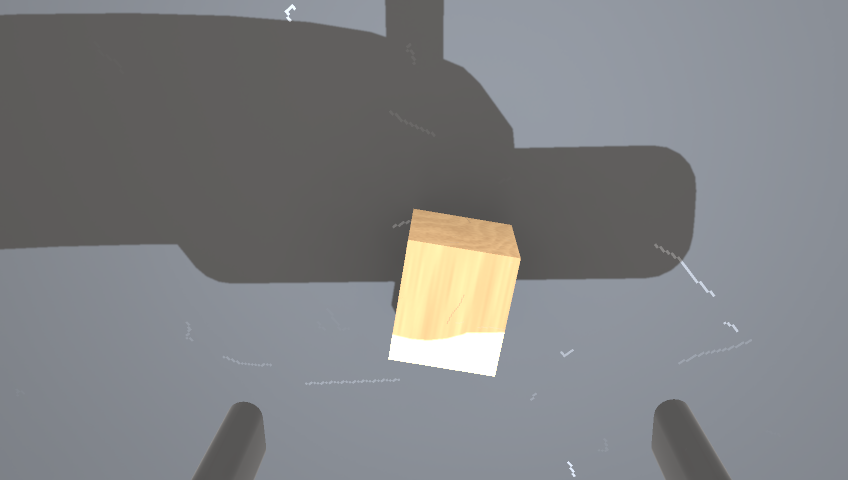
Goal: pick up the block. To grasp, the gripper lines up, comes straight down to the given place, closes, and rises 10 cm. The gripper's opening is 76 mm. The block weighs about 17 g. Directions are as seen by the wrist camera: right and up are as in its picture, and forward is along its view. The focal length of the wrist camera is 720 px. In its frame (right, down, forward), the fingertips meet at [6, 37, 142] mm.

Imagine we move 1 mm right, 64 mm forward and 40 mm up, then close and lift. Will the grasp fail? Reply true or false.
false

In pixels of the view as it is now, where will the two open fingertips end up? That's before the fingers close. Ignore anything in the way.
[317, 231] and [583, 227]

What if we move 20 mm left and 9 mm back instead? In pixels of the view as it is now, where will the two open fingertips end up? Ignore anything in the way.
[147, 441] and [556, 440]

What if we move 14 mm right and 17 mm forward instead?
[344, 408] and [689, 407]

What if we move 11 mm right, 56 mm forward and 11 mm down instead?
[348, 416] and [625, 414]

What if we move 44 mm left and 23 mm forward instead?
[95, 403] and [423, 401]

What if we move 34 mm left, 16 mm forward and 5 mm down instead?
[127, 433] and [471, 432]
